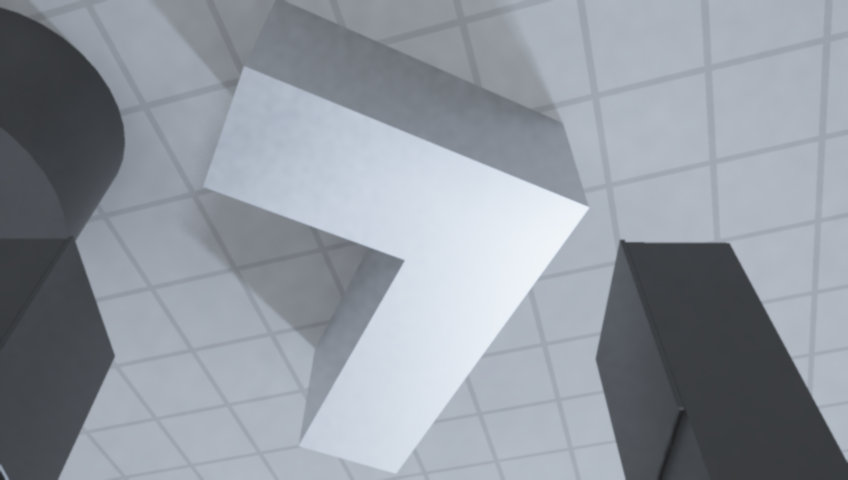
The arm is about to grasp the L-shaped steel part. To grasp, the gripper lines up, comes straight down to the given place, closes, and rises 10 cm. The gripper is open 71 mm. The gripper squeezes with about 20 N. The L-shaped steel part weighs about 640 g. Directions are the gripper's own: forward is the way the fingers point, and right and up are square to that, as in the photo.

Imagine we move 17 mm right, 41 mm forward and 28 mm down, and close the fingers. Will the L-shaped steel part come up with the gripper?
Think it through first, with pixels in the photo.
Open fingertips: (286, 267) and (631, 270)
Their height above the table: 14 mm
Way in: clear.
The fingers overlap it by 15 mm from their tips.
Width at the pads: 32 mm
Once gripped, the pads press on it head-on.
Weight: about 640 g
Center of mass: (401, 246), 10 mm horizontally from the middle of where it's gripped
The pads can hold that.
Answer: Yes

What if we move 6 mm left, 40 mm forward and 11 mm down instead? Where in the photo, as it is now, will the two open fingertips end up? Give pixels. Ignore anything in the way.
(156, 201) and (528, 203)

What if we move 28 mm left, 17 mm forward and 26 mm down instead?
(9, 345) and (406, 347)

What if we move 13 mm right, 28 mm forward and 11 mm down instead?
(238, 243) and (637, 246)

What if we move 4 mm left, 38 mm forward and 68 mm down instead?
(210, 410) and (513, 412)

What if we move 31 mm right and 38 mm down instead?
(334, 468) and (752, 471)

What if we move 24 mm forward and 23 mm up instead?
(114, 71) and (598, 74)
